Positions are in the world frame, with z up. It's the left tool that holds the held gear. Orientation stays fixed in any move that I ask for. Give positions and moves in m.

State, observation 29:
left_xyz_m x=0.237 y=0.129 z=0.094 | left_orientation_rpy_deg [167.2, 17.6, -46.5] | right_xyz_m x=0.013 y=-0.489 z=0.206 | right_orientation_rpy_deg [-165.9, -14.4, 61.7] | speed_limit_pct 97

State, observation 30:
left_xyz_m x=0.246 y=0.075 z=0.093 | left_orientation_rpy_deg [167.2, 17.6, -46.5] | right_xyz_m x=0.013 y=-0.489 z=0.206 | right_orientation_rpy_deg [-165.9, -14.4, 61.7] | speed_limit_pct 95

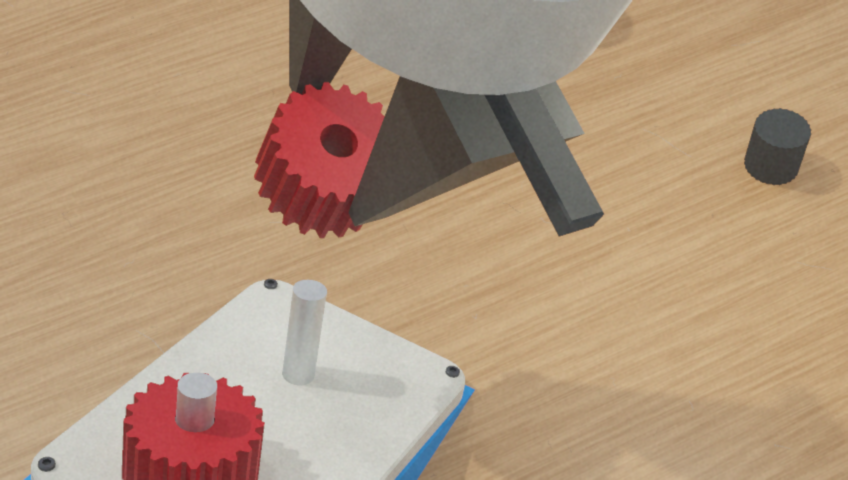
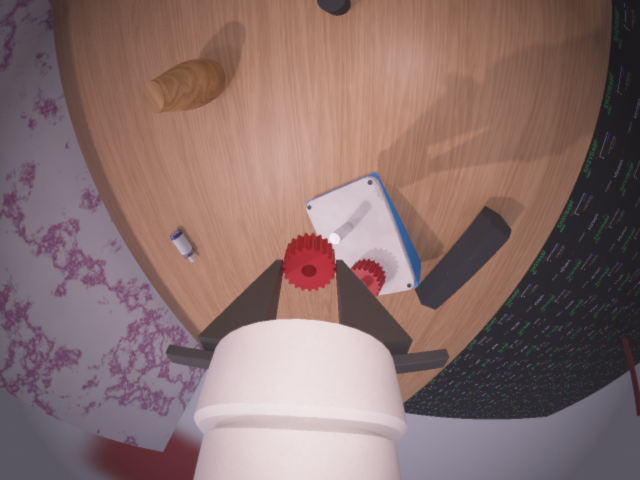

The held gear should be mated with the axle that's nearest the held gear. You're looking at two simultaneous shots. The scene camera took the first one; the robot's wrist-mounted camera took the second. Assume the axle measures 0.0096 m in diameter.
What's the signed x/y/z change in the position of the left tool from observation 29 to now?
x=0.009 y=-0.054 z=-0.001
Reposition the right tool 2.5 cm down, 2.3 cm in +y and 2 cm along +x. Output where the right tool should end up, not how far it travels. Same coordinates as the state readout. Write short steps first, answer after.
Now at x=0.013 y=-0.489 z=0.206
Move by x=0.020 y=0.023 z=-0.025
x: 0.013 + 0.020 = 0.033
y: -0.489 + 0.023 = -0.466
z: 0.206 - 0.025 = 0.181
Answer: x=0.033 y=-0.466 z=0.181
